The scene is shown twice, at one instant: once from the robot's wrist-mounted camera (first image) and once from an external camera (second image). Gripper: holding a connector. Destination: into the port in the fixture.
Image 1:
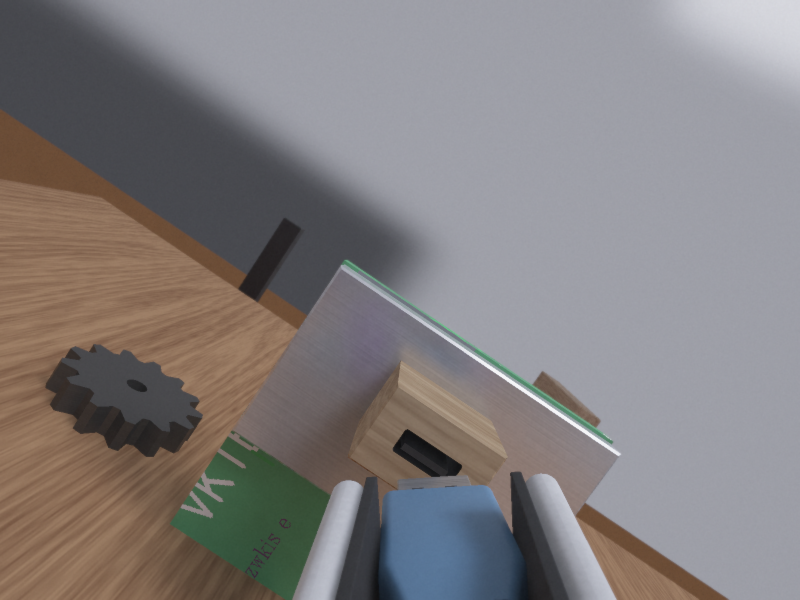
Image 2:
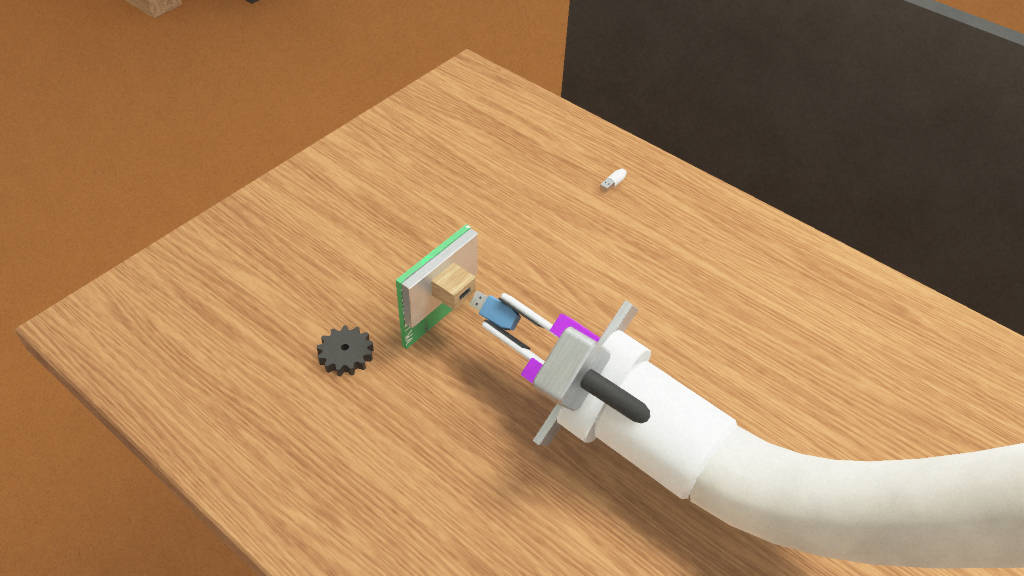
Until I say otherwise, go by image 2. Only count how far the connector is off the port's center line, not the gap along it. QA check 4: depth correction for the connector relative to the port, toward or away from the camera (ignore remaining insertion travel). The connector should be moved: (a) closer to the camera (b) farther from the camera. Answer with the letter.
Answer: a
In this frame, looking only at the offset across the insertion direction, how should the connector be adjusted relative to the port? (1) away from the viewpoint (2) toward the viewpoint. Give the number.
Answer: 2
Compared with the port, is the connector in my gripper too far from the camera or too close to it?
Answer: It's too far from the camera.
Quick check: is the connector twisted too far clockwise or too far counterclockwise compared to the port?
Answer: counterclockwise
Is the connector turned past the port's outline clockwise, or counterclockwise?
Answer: counterclockwise
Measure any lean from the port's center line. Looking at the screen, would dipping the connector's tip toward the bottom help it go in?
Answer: No
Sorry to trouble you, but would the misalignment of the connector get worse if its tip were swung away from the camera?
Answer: Yes
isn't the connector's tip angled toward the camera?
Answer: no
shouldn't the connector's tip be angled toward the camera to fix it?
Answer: yes
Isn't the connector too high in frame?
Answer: Yes
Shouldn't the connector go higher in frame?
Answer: No
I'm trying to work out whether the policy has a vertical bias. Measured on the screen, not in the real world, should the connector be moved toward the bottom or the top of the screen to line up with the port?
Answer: Bottom
